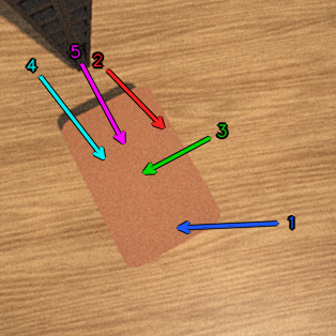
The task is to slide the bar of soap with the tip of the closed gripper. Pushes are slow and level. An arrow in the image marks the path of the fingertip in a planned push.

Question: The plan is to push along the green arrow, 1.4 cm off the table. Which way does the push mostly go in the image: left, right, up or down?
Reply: left

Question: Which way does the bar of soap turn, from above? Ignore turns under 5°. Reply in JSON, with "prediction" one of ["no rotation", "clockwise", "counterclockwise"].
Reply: {"prediction": "no rotation"}
